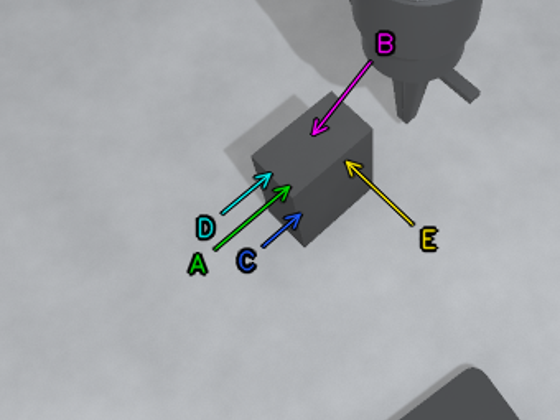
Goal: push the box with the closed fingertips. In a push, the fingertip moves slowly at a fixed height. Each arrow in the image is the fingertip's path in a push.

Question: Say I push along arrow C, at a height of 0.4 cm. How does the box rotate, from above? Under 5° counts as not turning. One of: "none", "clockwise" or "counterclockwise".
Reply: none
